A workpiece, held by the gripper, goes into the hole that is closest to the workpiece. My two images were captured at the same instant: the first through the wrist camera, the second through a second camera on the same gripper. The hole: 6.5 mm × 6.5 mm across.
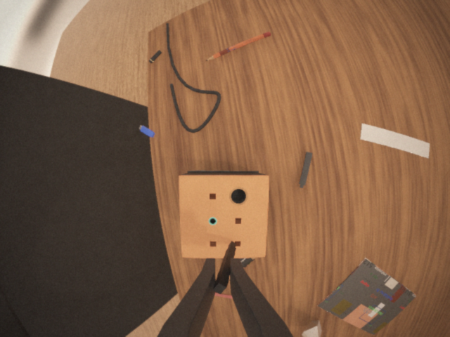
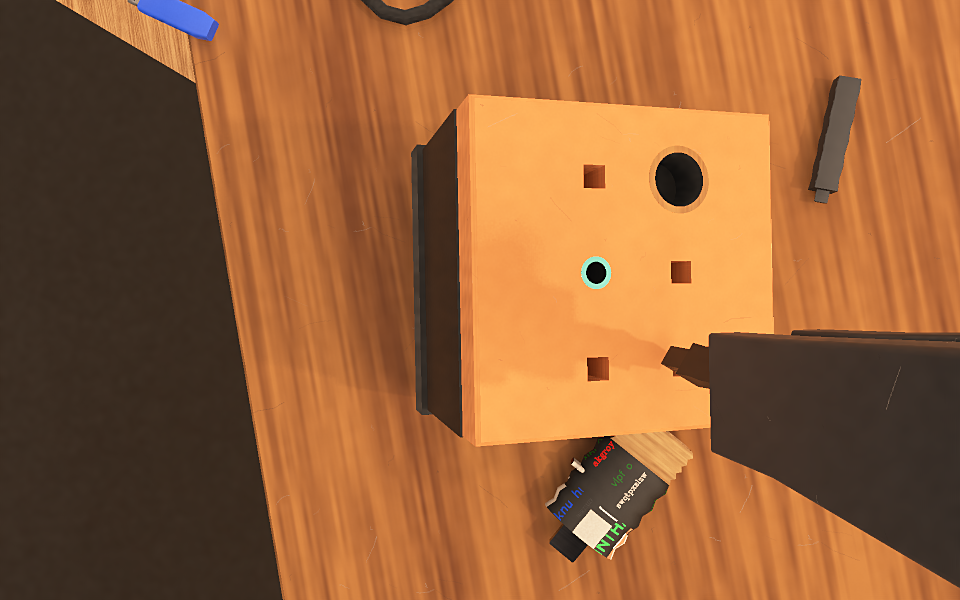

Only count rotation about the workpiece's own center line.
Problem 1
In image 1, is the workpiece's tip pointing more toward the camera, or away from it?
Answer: away

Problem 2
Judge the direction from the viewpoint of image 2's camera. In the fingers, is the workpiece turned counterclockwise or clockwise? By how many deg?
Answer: 31.5 deg clockwise

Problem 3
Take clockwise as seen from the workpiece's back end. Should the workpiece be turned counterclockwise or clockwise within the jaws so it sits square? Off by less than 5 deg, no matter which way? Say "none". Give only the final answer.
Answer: counterclockwise

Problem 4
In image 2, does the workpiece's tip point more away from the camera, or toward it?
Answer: away
